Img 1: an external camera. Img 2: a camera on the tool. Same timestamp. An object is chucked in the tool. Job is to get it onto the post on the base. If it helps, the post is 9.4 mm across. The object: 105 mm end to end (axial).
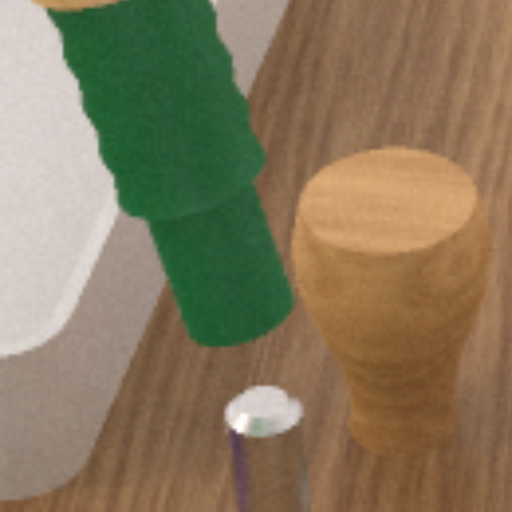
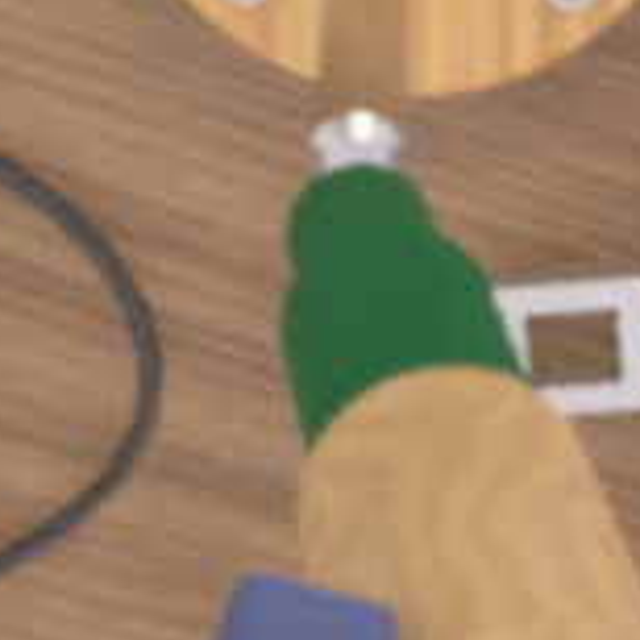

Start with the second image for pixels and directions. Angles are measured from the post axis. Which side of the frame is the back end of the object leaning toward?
Right

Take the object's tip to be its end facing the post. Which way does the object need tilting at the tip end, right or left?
Right

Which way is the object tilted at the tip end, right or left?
Left

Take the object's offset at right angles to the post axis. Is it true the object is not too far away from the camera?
Yes

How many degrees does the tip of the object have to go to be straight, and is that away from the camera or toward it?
11.4°, toward the camera

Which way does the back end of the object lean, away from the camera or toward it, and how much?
Toward the camera, 11.4 degrees.

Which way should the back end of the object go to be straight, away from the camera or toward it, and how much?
Away from the camera, 11.4 degrees.
